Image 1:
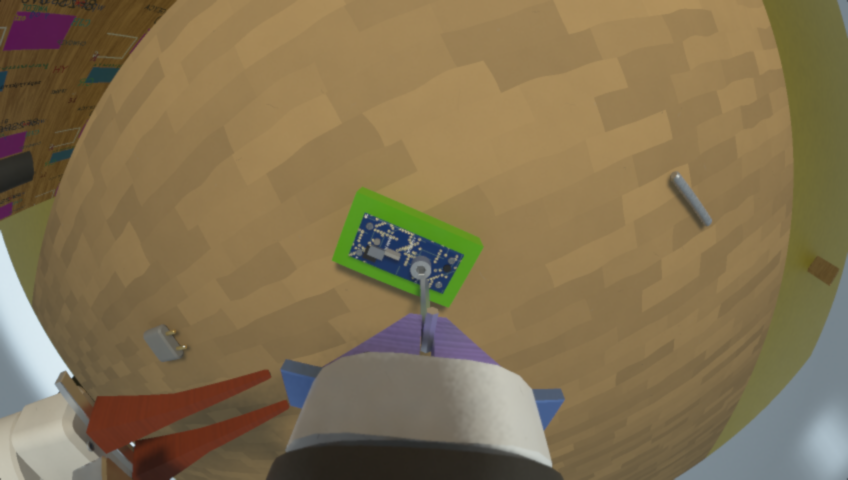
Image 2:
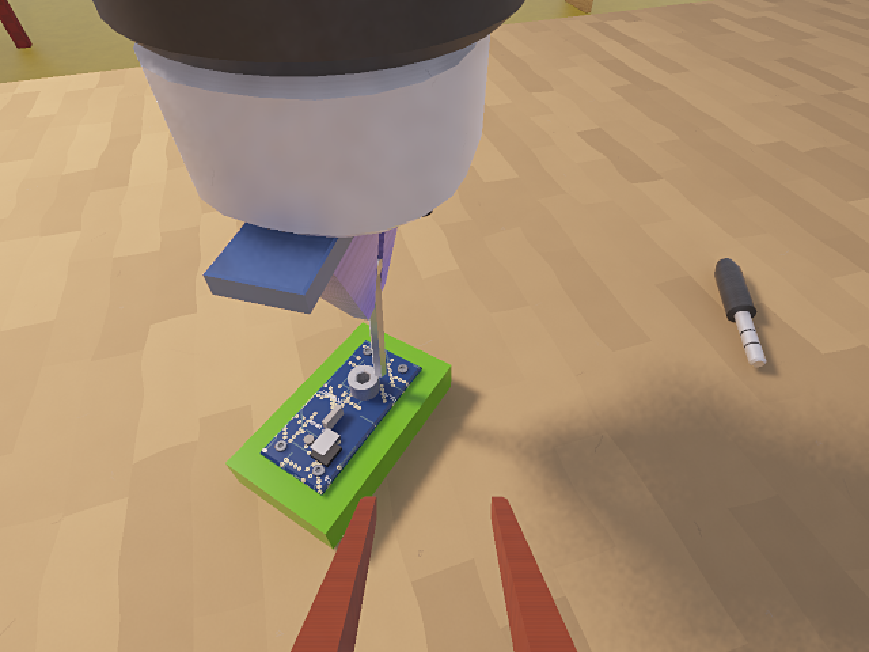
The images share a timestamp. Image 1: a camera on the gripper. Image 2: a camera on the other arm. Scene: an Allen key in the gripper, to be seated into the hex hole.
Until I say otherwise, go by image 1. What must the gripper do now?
Tilt the Allen key's tail end 2.2° closer to the camera, pivoting on its leading end. Twist it 17.5° clockwise, as seen from its tail end. Move the Allen key 0.0020 m left and 0.0062 m closer to the camera. Then guide it straight in.
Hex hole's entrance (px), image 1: [420, 270]
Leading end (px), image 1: [424, 281]
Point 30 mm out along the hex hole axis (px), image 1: [419, 299]
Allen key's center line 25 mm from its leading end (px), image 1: [425, 307]
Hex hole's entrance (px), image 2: [363, 377]
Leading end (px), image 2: [380, 372]
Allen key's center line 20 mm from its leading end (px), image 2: [377, 336]
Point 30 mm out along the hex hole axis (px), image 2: [351, 322]
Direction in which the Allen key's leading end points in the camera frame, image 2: [-0.03, 0.68, 0.73]
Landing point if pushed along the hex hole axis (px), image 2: [380, 374]
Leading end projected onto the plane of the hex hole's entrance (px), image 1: [424, 280]
